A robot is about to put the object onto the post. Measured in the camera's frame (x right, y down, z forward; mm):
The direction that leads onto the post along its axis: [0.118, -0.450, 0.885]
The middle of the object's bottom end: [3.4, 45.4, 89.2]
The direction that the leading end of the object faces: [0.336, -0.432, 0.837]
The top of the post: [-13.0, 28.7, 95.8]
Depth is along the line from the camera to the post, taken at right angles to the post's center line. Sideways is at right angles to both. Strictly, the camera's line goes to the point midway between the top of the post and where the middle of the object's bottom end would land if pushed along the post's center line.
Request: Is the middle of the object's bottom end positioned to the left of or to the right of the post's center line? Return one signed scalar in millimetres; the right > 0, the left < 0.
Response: 19.5

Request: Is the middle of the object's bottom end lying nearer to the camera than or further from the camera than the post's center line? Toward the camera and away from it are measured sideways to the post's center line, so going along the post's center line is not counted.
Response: Further

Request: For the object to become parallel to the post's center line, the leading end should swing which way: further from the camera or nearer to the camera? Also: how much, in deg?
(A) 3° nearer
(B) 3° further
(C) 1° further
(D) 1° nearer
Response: B

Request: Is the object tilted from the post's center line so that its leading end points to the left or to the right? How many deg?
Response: 13° right
